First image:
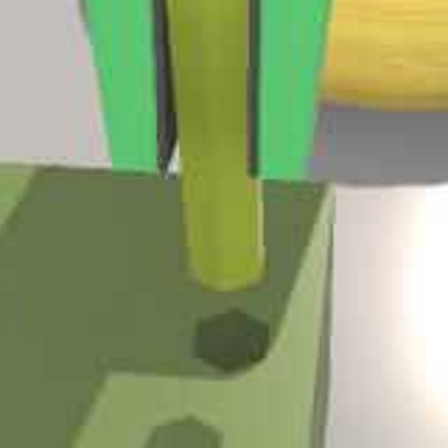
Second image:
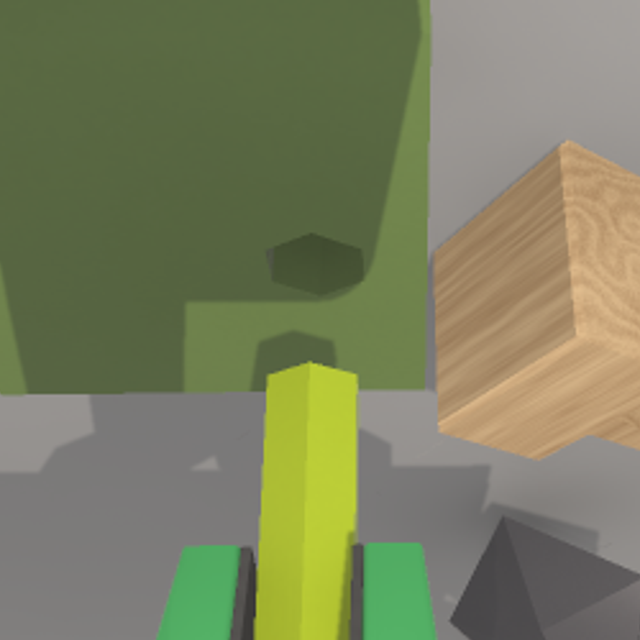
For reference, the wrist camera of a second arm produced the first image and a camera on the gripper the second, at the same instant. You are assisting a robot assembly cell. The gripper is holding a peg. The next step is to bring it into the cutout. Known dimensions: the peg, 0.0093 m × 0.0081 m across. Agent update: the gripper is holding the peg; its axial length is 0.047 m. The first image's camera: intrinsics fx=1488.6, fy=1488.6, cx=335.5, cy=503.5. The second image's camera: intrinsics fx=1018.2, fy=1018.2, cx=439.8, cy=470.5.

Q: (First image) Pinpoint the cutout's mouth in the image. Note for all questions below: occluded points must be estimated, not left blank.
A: (230, 340)

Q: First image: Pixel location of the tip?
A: (227, 263)

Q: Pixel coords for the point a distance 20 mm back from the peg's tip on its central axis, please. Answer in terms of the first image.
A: (219, 128)

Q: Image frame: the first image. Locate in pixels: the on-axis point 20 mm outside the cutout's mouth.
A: (223, 222)

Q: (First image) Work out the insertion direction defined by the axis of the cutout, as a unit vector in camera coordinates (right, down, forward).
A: [-0.02, 0.57, 0.82]

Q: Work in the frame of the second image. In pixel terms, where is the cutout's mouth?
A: (316, 265)

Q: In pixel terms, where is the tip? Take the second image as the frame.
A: (314, 386)

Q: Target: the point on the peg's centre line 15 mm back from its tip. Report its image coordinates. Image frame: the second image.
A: (310, 539)

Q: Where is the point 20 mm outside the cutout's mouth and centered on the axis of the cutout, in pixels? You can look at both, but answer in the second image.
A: (311, 452)

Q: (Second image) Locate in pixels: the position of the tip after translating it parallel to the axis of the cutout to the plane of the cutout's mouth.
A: (317, 265)

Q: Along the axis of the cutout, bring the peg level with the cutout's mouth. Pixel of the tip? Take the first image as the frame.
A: (232, 339)
